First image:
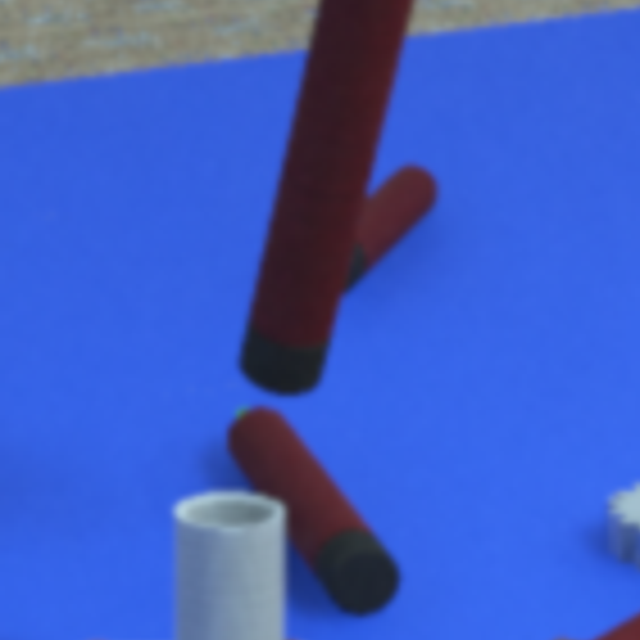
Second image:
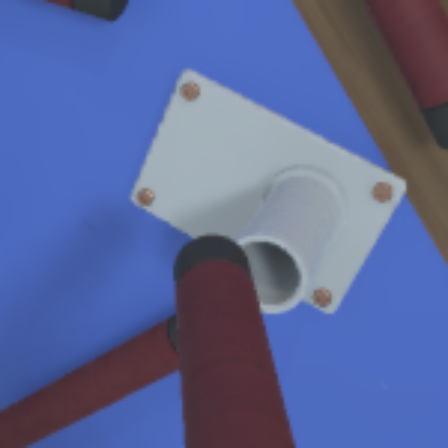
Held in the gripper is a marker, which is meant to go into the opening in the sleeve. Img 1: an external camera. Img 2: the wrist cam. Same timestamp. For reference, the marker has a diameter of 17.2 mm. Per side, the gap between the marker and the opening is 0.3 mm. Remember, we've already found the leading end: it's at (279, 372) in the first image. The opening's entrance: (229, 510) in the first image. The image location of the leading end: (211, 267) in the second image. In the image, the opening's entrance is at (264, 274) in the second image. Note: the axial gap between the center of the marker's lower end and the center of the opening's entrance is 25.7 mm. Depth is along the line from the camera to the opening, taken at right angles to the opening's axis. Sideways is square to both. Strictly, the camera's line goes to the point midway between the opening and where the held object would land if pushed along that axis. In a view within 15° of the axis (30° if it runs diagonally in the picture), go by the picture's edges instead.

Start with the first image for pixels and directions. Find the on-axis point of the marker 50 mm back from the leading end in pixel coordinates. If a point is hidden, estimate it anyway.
(327, 168)
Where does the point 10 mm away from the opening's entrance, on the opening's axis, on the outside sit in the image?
(229, 463)
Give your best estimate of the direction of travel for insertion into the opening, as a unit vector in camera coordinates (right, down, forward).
[-0.04, 0.92, 0.39]
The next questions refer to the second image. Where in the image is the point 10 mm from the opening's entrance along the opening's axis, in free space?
(253, 292)
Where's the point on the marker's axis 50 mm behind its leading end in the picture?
(232, 406)
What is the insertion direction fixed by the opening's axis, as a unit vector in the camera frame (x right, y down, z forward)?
[0.39, -0.28, 0.88]
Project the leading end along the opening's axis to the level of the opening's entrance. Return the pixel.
(243, 222)
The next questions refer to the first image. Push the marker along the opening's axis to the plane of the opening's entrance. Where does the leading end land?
(277, 493)
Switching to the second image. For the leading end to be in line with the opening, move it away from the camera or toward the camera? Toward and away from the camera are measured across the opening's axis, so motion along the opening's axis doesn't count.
Away
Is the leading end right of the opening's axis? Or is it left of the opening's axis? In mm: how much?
Left, 11.5 mm
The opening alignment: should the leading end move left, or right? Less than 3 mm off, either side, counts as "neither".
Right
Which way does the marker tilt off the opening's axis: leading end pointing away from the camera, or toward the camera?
Away
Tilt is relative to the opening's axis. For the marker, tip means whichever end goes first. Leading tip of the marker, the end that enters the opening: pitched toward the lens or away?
Away
